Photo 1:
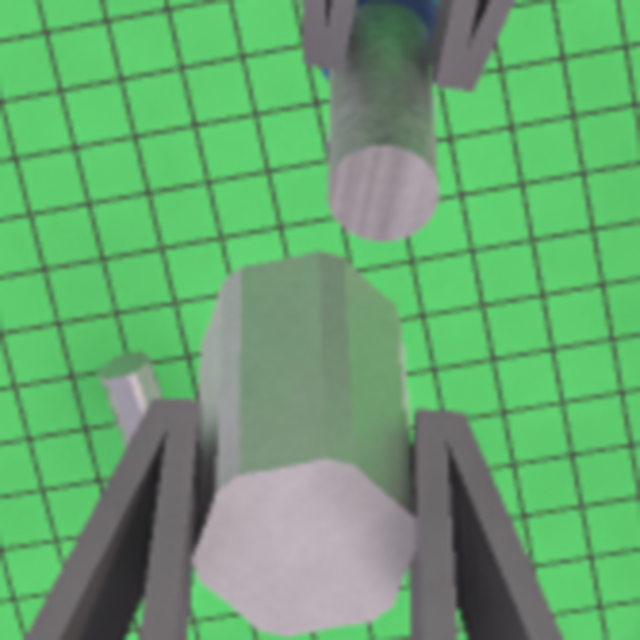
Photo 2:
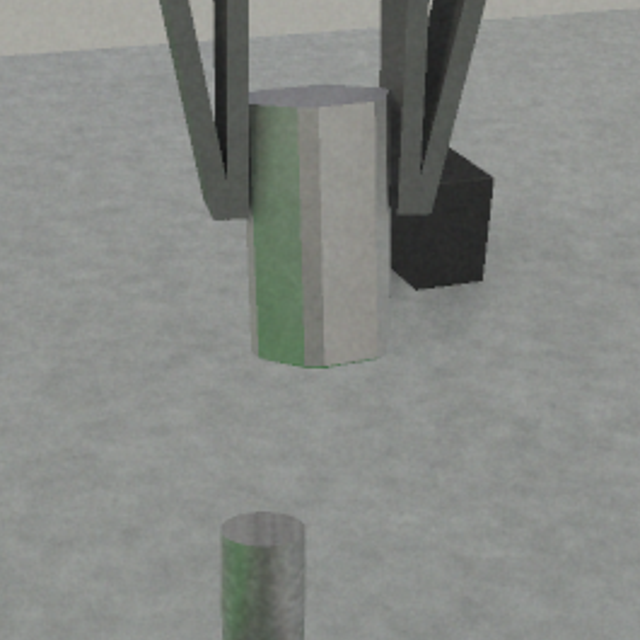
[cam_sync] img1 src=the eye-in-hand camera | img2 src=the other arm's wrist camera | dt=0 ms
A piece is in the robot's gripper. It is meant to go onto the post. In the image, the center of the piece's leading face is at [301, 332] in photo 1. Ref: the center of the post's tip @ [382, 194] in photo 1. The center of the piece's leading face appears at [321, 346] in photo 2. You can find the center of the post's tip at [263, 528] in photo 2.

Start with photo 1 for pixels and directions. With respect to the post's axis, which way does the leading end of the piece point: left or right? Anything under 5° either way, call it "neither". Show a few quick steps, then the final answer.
Leading end at [301, 332]
20 mm back along its center line: [305, 510]
If it were straight, that would be at [293, 510]
The difference has a component of 12.1 px right
At about 15.77 px/mm, that's 12.1 / 15.77 = 0.8 mm
Its tail end leans asin(0.8 / 20) = 2° that way, so its leading end points left
So: neither

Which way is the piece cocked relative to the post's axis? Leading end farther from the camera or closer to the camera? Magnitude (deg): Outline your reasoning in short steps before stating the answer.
Leading end at [301, 332]
20 mm back along its center line: [305, 510]
If it were straight, that would be at [293, 510]
The difference has a component of 0.1 px closer to the camera
At about 12.53 px/mm, that's 0.1 / 12.53 = 0.0 mm
Its tail end leans asin(0.0 / 20) = 0° that way
So: 0°

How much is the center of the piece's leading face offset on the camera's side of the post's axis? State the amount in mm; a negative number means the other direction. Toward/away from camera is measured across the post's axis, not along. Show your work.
Photo 1: leading end at [301, 332], post at [382, 194]
Photo 2: leading end at [321, 346], post at [263, 528]
Let g be the gap along the axis, d the offset away from photo 1's camera, and s the offset to the right in photo 1
s ≈ -5.9 mm
In photo 1 it looks 9.7 mm out along the axis: 0.51 g + 0.86 d + 0.03 s = 9.7
In photo 2 it looks 17.7 mm out along the axis: 0.91 g + 0.4 d - 0.07 s = 17.7
Solving: g = 18.9 mm, d = 0.3 mm
So: -0.3
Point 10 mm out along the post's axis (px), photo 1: [383, 263]
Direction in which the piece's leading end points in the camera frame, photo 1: [0.00, -0.49, 0.87]
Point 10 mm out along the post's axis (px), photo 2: [263, 436]
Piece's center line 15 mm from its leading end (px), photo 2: [318, 193]
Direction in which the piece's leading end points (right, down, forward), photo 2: [0.04, 0.92, 0.39]
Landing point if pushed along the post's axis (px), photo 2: [319, 523]
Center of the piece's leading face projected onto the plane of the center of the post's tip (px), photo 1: [307, 196]

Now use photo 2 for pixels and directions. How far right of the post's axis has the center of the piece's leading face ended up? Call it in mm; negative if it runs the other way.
5.7

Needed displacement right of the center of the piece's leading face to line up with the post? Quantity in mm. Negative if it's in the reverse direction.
-5.7

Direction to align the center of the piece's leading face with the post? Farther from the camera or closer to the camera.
Closer

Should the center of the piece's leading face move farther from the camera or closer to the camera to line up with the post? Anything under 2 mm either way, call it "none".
none
